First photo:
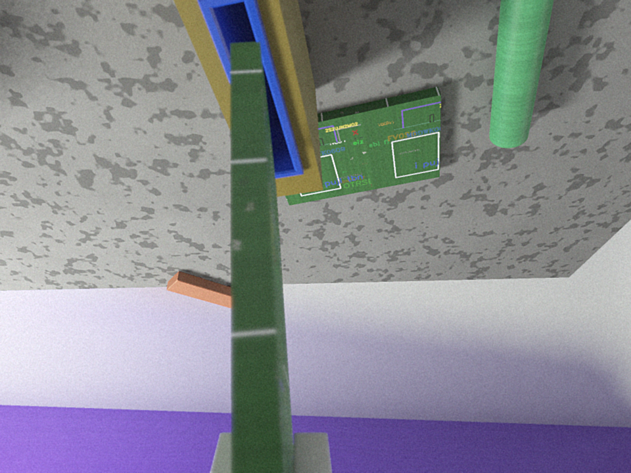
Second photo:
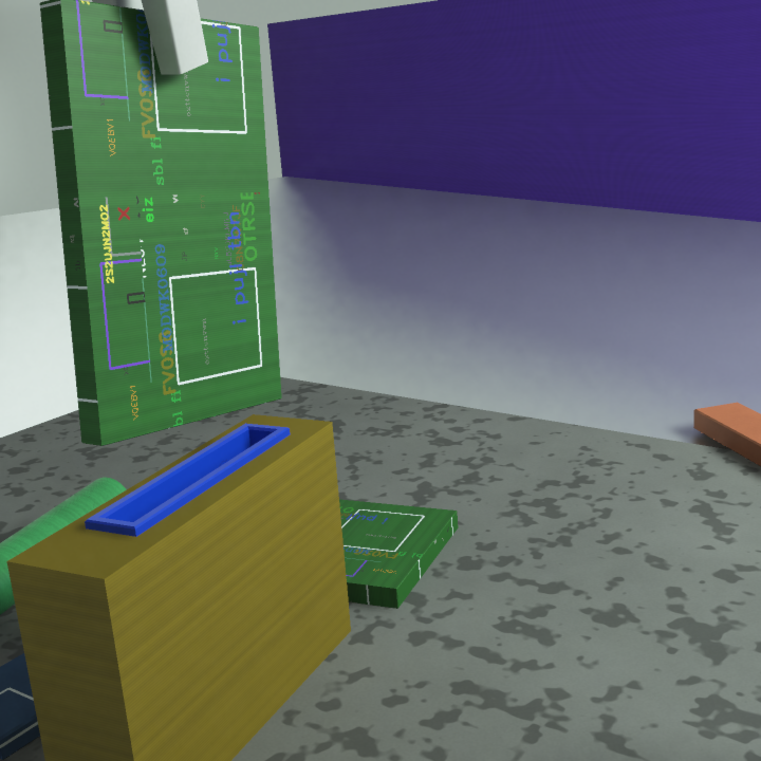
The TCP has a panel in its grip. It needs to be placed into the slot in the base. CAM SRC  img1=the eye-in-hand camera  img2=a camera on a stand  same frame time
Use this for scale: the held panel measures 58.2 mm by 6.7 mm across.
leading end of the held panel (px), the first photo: [258, 132]
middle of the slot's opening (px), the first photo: [261, 105]
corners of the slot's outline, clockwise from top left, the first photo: [212, 9], [244, 2], [294, 170], [272, 174]
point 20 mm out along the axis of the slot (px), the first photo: [259, 150]
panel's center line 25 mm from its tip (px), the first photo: [261, 205]
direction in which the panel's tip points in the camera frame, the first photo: [-0.10, -0.88, 0.47]
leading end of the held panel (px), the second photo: [190, 419]
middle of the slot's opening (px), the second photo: [196, 468]
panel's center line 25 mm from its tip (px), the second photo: [181, 314]
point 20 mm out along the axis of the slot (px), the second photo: [186, 390]
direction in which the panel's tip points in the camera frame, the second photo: [0.04, 0.98, 0.17]
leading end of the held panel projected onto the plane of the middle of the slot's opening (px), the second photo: [196, 469]
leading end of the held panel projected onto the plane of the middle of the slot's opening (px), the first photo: [259, 104]

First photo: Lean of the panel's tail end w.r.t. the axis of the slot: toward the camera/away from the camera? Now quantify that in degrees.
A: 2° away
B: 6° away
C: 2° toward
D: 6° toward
B

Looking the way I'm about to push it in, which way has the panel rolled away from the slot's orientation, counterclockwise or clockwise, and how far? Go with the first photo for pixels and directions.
Clockwise, 10°.

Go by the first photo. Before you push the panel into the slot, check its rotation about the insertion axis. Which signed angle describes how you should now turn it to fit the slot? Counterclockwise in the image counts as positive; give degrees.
+10°

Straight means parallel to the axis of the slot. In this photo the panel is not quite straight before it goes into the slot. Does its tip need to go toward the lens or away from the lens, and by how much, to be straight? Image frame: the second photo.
Away from the lens, 7°

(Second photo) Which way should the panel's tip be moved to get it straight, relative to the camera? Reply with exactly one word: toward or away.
away
